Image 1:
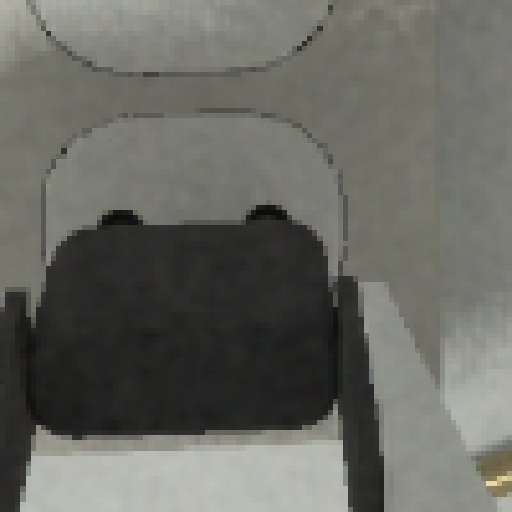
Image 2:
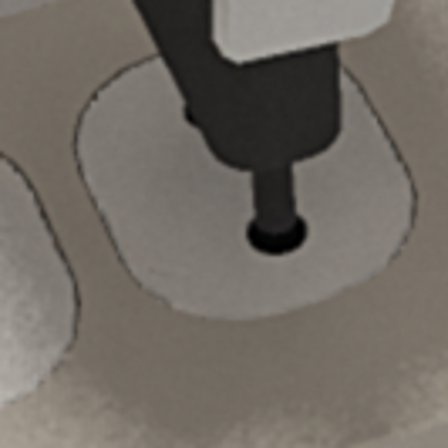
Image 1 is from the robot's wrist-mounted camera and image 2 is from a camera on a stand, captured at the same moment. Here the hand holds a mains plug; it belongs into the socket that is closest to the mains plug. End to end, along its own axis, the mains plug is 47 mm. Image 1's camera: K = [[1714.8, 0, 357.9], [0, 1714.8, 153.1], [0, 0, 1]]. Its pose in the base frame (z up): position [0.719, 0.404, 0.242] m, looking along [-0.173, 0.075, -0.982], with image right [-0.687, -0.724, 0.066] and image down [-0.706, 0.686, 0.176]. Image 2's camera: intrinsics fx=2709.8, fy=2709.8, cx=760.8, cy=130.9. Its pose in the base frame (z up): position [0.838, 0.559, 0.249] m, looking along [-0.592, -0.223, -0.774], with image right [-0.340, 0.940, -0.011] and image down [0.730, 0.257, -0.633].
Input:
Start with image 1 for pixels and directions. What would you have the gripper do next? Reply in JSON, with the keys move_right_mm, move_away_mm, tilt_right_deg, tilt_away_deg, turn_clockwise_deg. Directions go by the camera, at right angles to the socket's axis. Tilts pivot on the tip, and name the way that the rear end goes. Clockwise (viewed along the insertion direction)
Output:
{"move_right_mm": 0.0, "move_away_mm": 0.0, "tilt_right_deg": 0, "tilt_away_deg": 0, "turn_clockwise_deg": 0}
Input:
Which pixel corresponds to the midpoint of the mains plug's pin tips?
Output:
[193, 234]
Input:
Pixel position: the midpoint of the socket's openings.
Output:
[194, 229]
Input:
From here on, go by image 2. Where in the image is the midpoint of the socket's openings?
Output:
[244, 169]
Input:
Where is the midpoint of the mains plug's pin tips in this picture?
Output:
[243, 157]
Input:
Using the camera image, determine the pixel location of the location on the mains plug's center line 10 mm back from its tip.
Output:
[237, 94]
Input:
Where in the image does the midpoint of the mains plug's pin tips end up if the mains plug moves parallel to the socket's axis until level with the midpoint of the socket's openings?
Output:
[244, 169]
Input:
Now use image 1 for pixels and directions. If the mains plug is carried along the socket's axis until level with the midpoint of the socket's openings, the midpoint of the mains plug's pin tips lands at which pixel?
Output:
[194, 229]
